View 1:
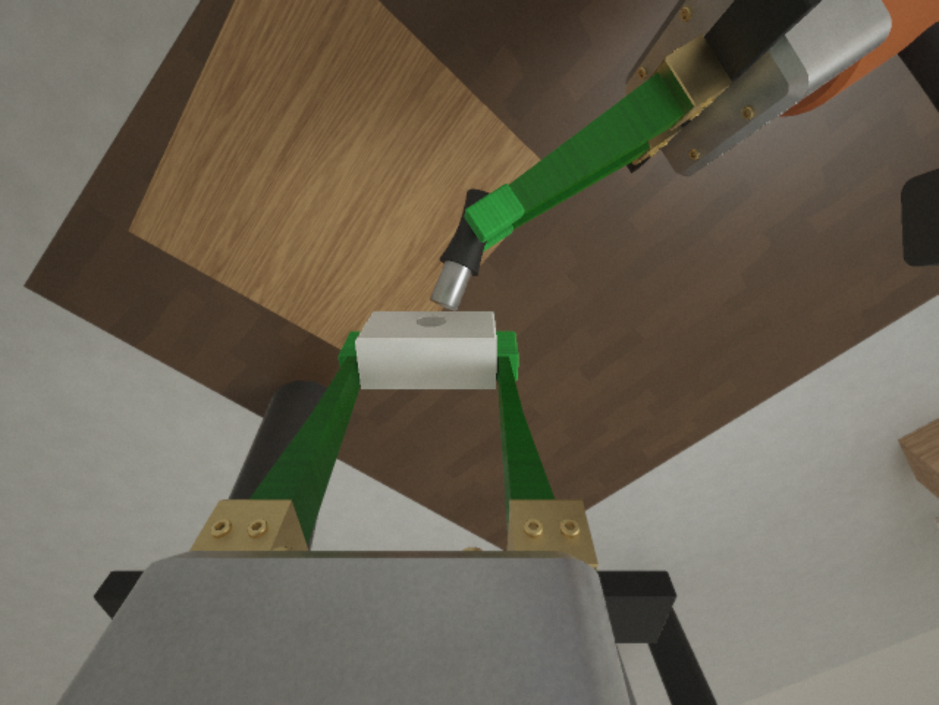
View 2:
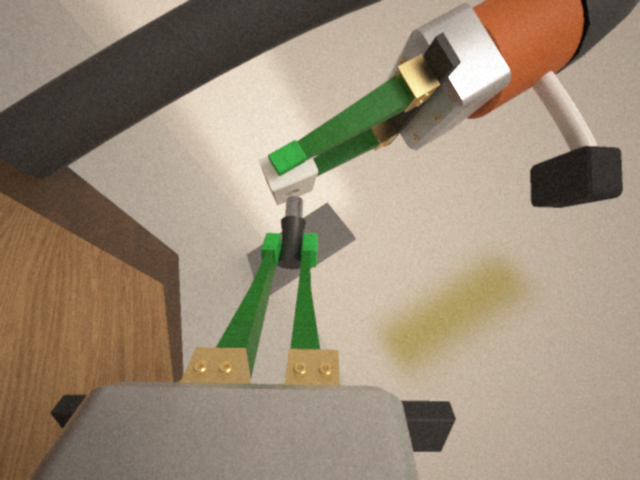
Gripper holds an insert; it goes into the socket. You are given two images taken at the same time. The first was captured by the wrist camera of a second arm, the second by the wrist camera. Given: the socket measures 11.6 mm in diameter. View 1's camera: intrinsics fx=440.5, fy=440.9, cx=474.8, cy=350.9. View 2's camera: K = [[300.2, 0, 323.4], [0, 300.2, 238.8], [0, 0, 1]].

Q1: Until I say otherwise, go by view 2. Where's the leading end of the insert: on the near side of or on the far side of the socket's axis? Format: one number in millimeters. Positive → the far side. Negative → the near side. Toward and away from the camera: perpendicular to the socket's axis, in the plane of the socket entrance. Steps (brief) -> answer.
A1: View 2: tip at [294, 200], socket at [291, 192]
View 1: tip at [443, 305], socket at [431, 320]
Let g be the gap along the axis, d the offset away from view 2's camera, and s the offset to the right in view 2
s ≈ -0.1 mm
In view 2 it looks 5.3 mm out along the axis: 0.98 g + 0.19 d = 5.3
In view 1 it looks 4.8 mm across the axis (right is positive): -1.0 d - 0.03 s = 4.8
Solving: g = 6.3 mm, d = -4.8 mm
So: -4.8

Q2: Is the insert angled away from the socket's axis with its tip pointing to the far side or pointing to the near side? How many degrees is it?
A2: far side, 27 degrees

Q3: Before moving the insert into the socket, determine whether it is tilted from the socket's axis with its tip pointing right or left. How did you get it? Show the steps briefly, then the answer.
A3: Tip at [294, 200]
30 mm back along its center line: [292, 242]
If it were straight, that would be at [313, 242]
The difference has a component of 19.2 px left
At about 1.6 px/mm, that's 19.2 / 1.6 = 12.0 mm
Its back end leans asin(12.0 / 30) = 24° that way, so its tip points right
So: right
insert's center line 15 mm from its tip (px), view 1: [457, 269]
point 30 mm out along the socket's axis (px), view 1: [427, 243]
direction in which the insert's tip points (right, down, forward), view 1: [-0.38, 0.93, -0.04]
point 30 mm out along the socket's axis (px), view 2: [310, 234]
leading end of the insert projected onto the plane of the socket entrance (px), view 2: [290, 191]
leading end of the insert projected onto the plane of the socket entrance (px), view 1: [443, 320]
